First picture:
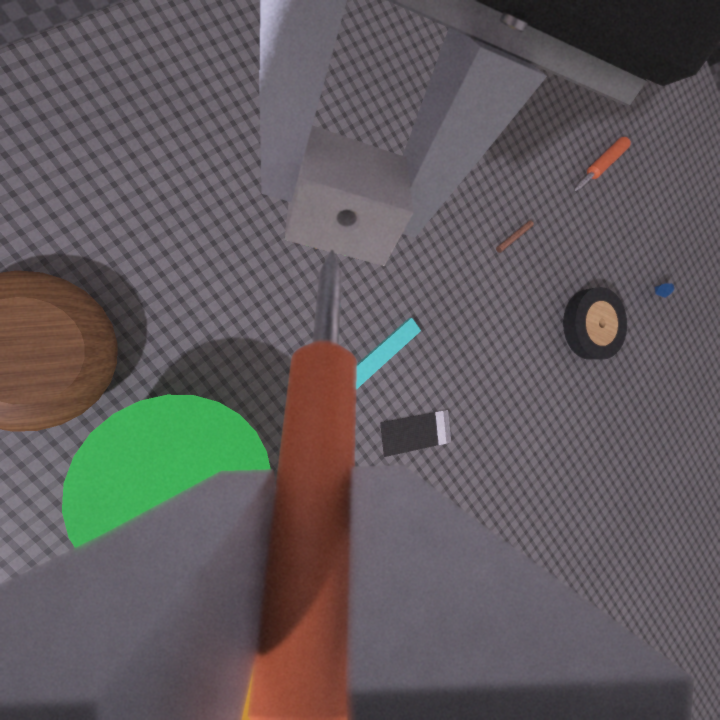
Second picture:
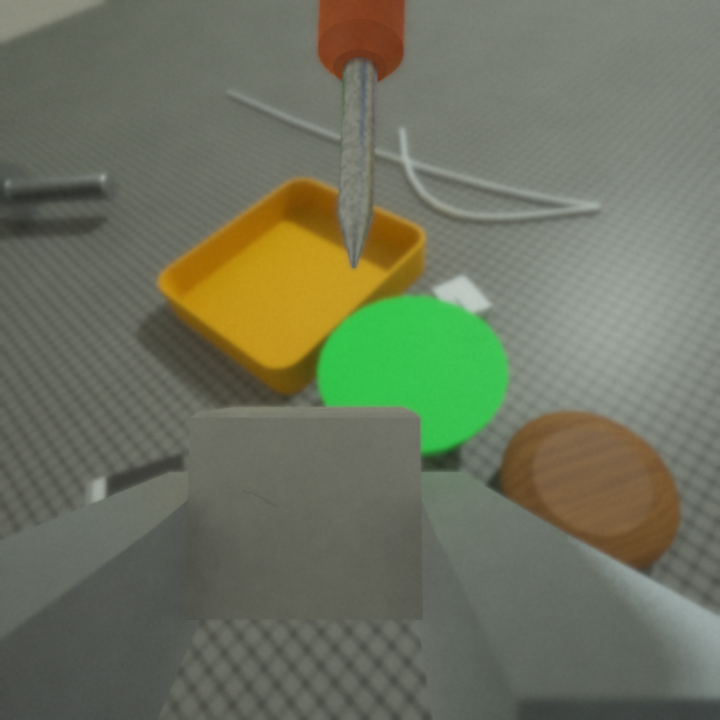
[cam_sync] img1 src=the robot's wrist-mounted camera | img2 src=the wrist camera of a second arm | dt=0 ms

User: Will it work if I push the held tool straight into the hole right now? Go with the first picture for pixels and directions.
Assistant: Not yet. Shift the held tool 3.0 mm right and 5.8 mm away from the camera. Then push it straight in.
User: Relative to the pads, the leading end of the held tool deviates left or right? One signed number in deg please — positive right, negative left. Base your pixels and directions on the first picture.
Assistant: 2.6
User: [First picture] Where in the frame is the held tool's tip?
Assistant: (332, 251)
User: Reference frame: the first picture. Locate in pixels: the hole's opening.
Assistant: (346, 220)
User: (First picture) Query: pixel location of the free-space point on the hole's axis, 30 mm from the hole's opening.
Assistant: (346, 322)
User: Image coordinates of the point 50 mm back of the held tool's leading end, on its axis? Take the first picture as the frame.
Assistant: (313, 506)
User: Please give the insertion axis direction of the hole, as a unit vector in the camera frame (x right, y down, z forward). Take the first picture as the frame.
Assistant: [-0.02, -0.82, 0.57]
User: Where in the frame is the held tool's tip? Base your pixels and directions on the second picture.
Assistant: (353, 268)
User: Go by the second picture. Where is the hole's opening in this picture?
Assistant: (317, 409)
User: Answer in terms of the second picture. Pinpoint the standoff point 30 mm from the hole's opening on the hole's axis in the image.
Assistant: (319, 177)
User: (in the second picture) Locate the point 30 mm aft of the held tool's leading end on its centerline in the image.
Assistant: (361, 27)
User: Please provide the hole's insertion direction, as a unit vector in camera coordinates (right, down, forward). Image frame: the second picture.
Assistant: [0.00, 1.00, -0.06]
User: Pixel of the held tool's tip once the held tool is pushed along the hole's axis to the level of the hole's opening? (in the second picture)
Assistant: (353, 411)
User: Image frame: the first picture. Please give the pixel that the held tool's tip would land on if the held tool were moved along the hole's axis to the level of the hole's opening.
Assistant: (333, 198)
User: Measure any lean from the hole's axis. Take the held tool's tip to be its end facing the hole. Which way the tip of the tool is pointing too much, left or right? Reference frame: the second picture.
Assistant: It points too much to the left.
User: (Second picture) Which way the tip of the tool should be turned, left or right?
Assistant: It should be turned to the right.
